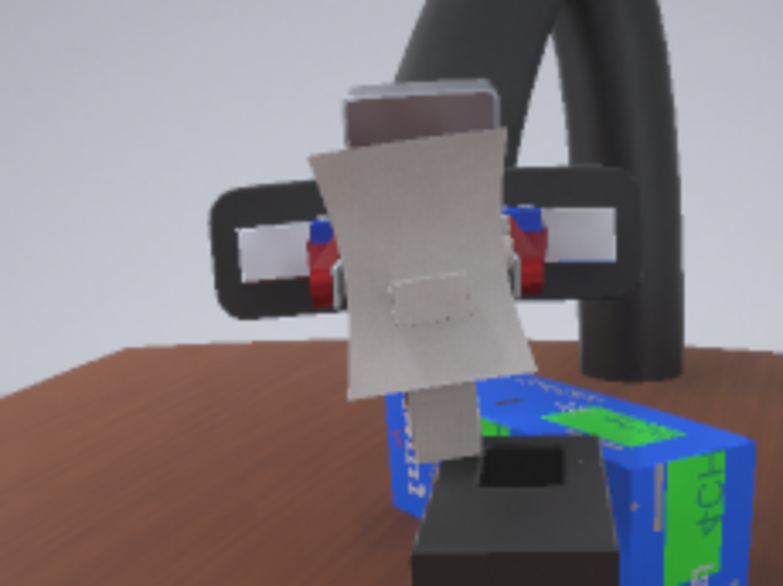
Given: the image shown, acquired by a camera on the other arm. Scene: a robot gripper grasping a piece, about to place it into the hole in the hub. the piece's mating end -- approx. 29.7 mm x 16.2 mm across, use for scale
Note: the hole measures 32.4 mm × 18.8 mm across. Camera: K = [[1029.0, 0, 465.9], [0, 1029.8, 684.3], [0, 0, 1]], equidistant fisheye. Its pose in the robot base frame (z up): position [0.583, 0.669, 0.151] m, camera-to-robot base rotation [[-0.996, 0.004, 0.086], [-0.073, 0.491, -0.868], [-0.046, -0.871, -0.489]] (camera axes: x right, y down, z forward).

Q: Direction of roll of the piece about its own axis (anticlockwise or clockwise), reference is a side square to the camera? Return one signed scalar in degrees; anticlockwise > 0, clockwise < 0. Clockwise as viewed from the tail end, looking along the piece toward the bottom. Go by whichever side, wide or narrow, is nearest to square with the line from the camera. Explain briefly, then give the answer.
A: Across its bottom, its midline runs from x=414, y=448 to x=476, y=438
Square to the camera, that would run from x=414, y=448 to x=476, y=439
So it's rolled about 2° anticlockwise
=> 2

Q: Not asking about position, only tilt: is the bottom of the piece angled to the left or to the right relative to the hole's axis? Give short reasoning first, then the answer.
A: Bottom at x=445, y=443
50 mm back along its center line: x=416, y=241
If it were straight, that would be at x=434, y=239
The difference has a component of 18.6 px to the left
At about 4.34 px/mm, that's 18.6 / 4.34 = 4.3 mm
Its tail end leans asin(4.3 / 50) = 5° that way, so its bottom points to the right
=> right

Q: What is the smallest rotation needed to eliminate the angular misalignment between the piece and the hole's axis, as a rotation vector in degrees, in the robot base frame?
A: [0, -5, 0]

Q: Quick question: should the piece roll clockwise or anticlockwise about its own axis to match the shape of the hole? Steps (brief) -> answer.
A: Across its bottom, its midline runs from x=414, y=448 to x=476, y=438
Matched to the hole, that would run from x=414, y=447 to x=476, y=440
So it's rolled about 10° anticlockwise
=> clockwise

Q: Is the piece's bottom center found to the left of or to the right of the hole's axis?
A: left

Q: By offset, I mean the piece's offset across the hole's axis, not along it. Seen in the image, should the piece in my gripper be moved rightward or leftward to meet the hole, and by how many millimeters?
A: Rightward, 18.0 mm

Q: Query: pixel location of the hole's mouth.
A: x=522, y=463

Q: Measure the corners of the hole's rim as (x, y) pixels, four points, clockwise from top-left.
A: x=485, y=444, x=562, y=443, x=564, y=484, x=477, y=485

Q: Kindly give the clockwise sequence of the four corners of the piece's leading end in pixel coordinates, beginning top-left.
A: x=411, y=434, x=470, y=425, x=483, y=454, x=417, y=464

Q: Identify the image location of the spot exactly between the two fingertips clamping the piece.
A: x=426, y=282

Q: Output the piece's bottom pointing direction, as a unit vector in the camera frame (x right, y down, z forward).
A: [0.13, 0.87, 0.48]

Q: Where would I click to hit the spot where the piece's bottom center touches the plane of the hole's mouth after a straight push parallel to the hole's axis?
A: x=446, y=449

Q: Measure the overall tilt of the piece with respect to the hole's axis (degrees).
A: 5
